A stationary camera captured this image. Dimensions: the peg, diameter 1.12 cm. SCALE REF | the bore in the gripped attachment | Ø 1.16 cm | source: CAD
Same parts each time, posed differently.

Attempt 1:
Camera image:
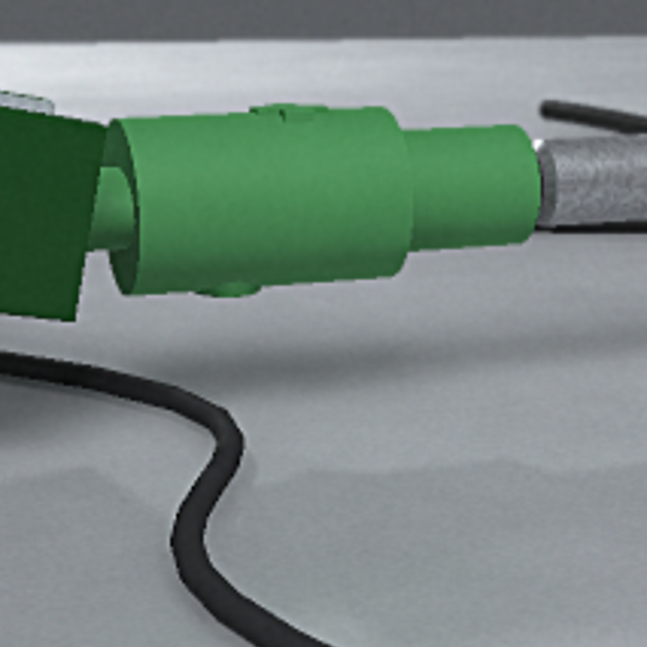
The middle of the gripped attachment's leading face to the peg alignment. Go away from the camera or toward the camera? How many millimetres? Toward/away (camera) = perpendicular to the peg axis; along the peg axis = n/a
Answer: 0.0 mm
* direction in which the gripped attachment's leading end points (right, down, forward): [0.94, -0.09, 0.32]
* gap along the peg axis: 1.8 mm

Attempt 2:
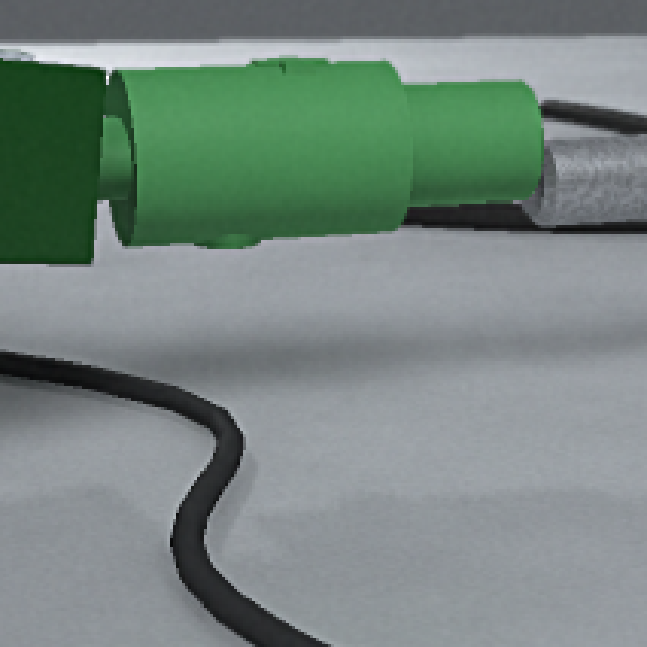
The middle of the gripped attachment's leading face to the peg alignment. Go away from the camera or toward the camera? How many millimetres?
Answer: 1.0 mm away
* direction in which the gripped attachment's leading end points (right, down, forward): [0.96, -0.08, 0.28]
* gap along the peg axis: 1.2 mm

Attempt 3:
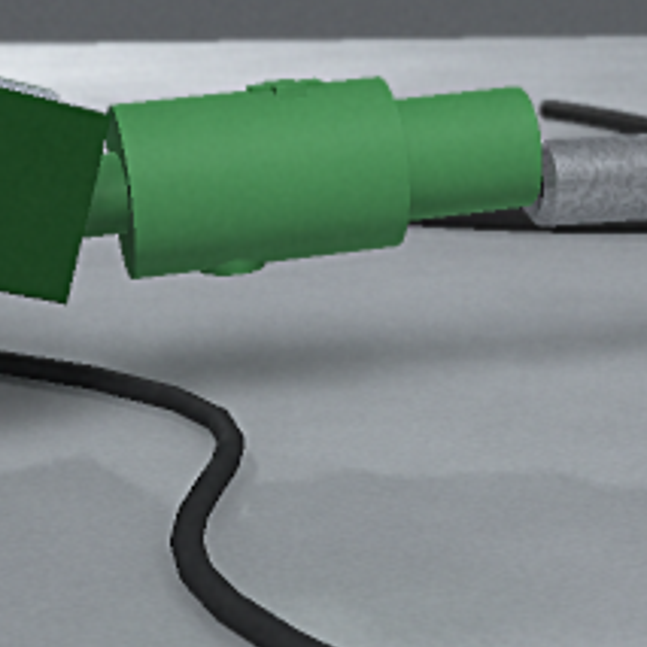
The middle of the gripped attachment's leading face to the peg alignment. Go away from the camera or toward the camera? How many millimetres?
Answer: 0.8 mm away
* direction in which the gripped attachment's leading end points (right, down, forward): [0.97, -0.14, 0.22]
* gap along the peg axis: 1.0 mm

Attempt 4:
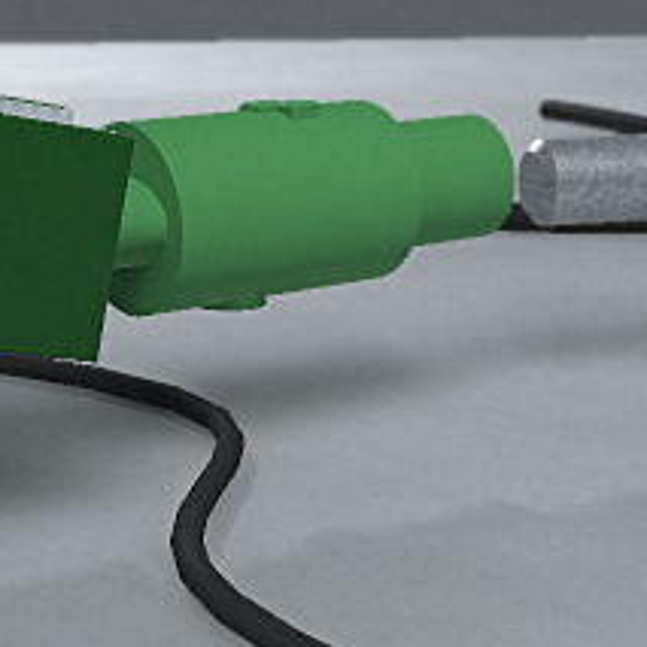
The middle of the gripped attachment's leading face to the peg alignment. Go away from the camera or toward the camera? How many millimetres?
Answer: 4.2 mm away
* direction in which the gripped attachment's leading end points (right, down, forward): [0.76, -0.16, 0.62]
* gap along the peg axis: 9.3 mm

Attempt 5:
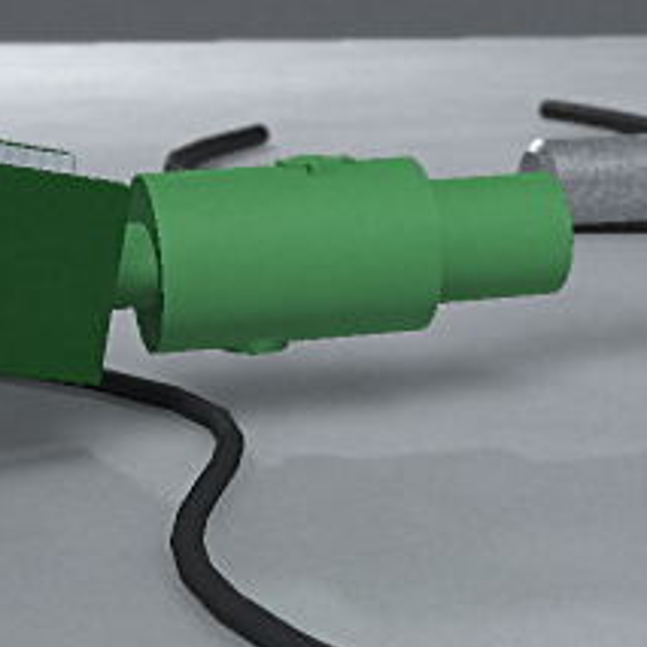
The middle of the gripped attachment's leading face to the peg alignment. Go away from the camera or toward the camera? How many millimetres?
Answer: 6.5 mm away
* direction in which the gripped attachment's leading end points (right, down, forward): [0.95, -0.10, 0.29]
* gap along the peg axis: 0.4 mm

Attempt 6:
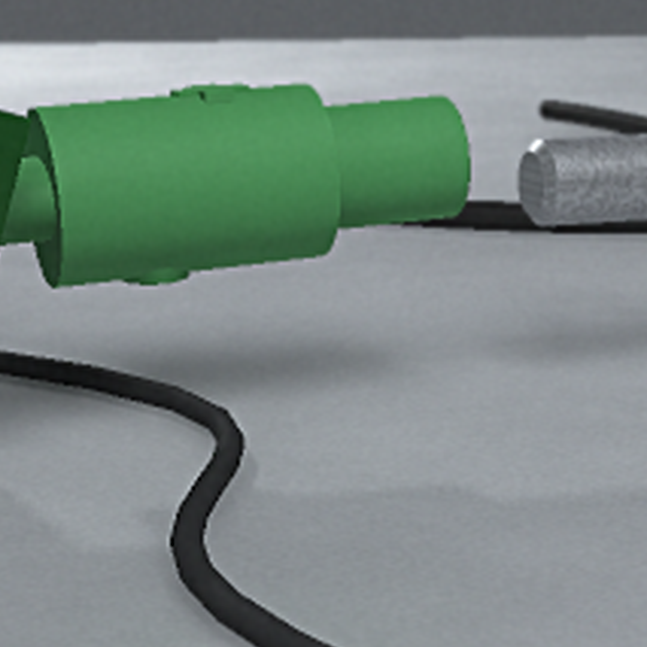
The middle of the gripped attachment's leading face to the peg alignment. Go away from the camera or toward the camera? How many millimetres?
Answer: 0.5 mm away
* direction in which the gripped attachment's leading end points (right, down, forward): [0.94, -0.14, 0.32]
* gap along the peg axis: 11.4 mm

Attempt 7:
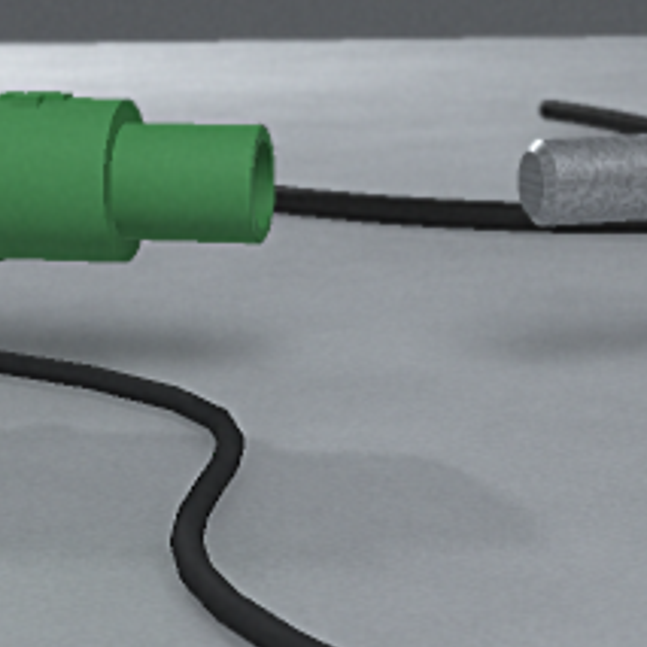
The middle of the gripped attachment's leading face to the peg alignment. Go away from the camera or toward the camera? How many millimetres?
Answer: 13.3 mm toward
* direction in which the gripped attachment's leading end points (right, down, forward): [0.99, 0.04, -0.16]
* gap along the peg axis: 32.2 mm

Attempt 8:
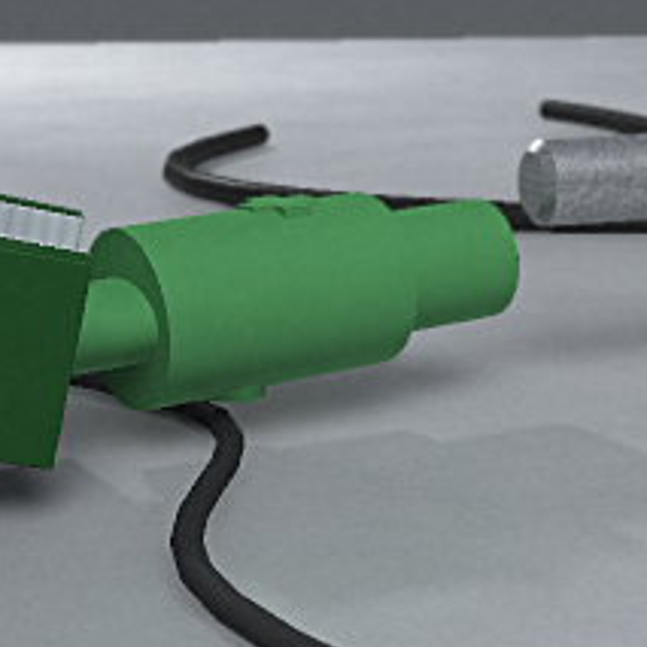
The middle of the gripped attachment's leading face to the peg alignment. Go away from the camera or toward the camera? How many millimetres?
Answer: 1.8 mm toward
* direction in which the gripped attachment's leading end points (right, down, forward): [0.83, -0.18, 0.54]
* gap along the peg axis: 6.4 mm
